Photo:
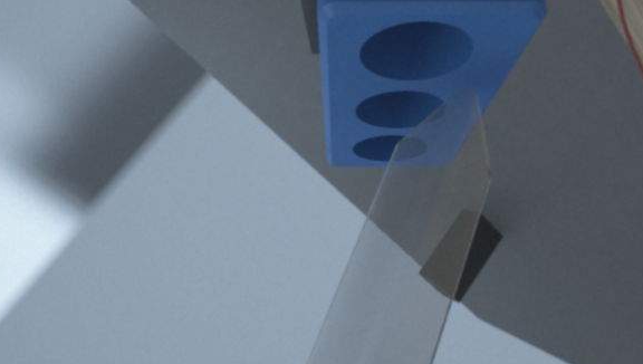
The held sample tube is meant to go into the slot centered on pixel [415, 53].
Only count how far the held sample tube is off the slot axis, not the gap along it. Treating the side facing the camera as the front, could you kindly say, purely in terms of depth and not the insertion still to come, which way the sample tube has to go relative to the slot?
Toward the front
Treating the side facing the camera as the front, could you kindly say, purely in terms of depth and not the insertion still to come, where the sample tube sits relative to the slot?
Behind it
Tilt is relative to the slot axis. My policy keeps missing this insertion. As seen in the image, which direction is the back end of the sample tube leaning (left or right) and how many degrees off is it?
Left, 20 degrees
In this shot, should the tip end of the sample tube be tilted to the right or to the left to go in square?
It should be tilted to the left.
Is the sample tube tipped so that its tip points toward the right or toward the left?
Its tip points toward the right.
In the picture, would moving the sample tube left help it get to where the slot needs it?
Yes
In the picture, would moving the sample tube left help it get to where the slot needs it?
Yes
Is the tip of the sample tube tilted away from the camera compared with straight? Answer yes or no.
yes
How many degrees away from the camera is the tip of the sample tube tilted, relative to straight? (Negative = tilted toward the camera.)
13°
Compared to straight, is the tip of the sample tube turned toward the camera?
No
